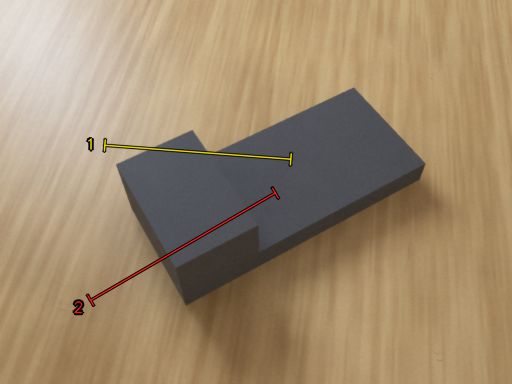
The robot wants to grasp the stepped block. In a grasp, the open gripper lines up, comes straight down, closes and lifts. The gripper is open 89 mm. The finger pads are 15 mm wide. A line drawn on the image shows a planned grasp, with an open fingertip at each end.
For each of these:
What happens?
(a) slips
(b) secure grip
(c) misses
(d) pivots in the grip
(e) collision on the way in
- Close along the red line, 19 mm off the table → b
